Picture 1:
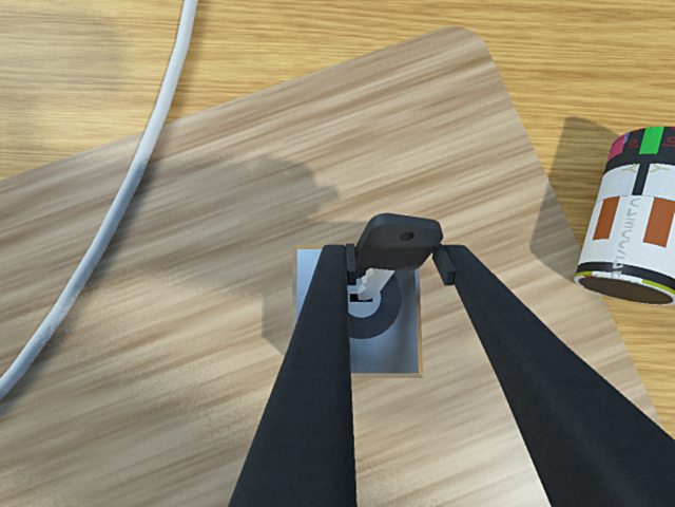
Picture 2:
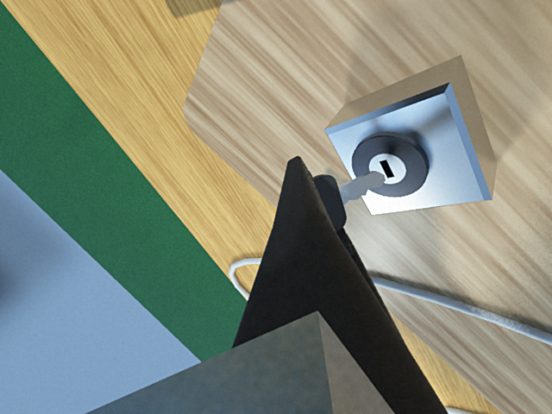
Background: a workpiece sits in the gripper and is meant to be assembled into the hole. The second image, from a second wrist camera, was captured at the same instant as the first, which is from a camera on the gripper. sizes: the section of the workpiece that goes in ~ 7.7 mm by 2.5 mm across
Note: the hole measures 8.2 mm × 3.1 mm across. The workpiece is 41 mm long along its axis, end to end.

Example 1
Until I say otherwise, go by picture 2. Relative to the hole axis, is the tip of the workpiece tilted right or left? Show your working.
Tip at (382, 177)
20 mm back along its center line: (339, 197)
If it were straight, that would be at (365, 212)
The difference has a component of 30.4 px left
At about 2.95 px/mm, that's 30.4 / 2.95 = 10.3 mm
Its tail end leans asin(10.3 / 20) = 31° that way, so its tip points right
Answer: right

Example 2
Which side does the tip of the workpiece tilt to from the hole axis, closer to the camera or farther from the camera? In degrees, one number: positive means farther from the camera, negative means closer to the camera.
-7

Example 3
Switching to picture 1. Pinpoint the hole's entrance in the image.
(361, 297)

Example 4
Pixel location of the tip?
(361, 296)

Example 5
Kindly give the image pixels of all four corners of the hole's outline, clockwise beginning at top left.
(349, 293), (372, 293), (372, 302), (349, 302)

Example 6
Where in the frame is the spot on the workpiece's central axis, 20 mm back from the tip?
(383, 265)

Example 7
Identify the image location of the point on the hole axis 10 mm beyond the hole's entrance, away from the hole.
(362, 296)

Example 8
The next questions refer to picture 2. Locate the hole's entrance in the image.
(387, 169)

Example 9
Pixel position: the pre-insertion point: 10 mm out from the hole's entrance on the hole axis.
(379, 184)

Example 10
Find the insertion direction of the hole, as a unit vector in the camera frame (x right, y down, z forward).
[0.49, -0.64, 0.60]

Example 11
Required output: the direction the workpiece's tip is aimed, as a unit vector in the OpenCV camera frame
[0.87, -0.39, 0.30]

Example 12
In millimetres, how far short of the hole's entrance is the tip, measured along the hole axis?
5.3 mm

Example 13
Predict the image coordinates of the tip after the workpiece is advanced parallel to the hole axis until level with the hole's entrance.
(386, 169)

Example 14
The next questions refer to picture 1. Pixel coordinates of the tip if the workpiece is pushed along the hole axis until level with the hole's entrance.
(360, 297)
